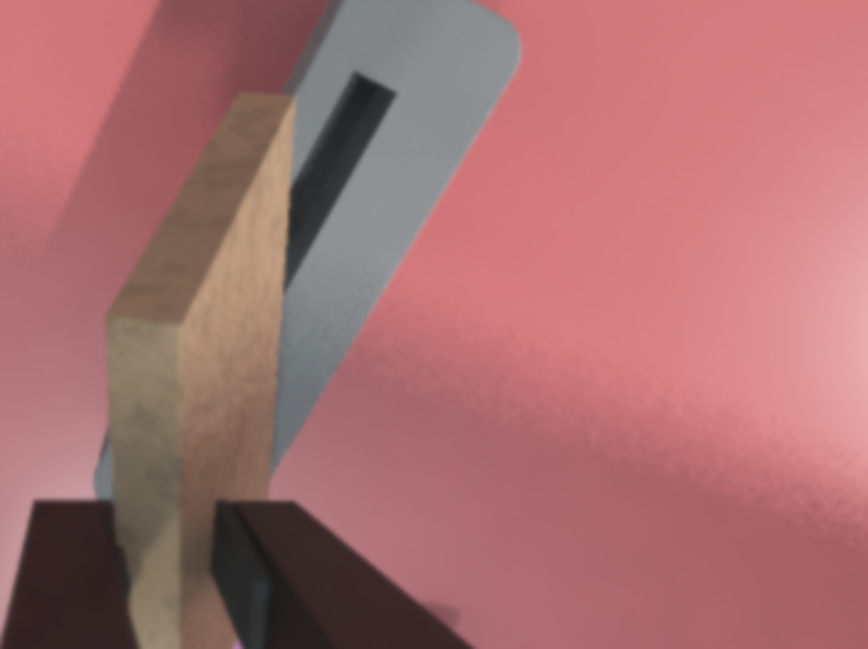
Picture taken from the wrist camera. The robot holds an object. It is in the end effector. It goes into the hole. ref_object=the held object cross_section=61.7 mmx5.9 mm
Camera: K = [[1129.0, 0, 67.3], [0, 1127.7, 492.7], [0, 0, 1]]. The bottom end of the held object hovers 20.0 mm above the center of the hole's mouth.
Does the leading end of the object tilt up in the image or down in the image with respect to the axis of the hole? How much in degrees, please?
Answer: 16° up
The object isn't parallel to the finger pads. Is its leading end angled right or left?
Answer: right
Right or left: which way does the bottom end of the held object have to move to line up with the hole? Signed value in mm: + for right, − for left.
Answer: 1
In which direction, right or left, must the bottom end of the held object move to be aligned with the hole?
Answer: right
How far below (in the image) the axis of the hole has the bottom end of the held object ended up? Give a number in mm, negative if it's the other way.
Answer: 1
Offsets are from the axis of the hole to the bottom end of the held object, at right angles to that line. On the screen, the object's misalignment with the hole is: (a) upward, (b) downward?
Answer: (b) downward
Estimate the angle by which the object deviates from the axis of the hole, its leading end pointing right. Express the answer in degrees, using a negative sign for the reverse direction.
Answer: 12
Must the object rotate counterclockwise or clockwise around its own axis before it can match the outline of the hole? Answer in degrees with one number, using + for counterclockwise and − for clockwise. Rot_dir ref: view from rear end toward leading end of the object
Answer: -25
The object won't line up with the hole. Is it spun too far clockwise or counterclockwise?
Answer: It's spun 25° too far counterclockwise.
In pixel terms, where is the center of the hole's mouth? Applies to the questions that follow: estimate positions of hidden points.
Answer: (255,298)
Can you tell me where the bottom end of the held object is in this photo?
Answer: (254,347)
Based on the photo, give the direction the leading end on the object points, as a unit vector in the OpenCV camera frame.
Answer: [0.32, -0.61, 0.72]
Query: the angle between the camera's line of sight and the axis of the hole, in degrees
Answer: 13
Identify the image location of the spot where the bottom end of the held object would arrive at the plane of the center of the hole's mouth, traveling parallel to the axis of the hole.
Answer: (250,308)
